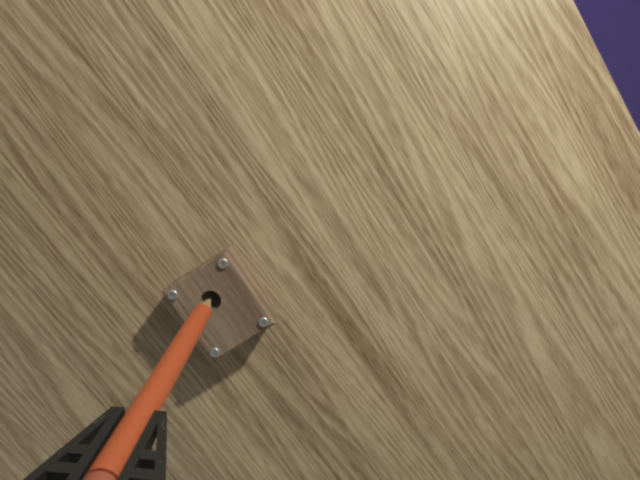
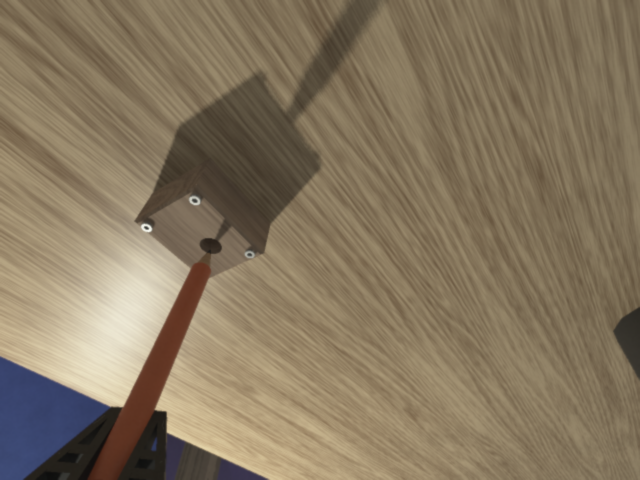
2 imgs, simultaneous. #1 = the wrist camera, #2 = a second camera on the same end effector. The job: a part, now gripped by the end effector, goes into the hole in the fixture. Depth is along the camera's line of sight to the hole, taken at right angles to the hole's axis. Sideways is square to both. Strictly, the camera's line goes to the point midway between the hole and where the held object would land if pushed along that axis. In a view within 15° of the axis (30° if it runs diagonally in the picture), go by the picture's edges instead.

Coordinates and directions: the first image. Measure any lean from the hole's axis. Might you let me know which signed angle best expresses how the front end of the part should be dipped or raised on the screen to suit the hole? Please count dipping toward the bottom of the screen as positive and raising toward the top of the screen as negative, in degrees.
+8°

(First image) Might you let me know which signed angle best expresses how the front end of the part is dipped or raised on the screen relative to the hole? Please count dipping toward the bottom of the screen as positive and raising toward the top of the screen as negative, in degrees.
-8°

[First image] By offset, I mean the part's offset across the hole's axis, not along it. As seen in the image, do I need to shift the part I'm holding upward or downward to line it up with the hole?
downward

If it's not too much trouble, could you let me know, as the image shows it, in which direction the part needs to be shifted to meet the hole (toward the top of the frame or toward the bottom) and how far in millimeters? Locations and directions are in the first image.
Toward the bottom of the frame, 2.1 mm
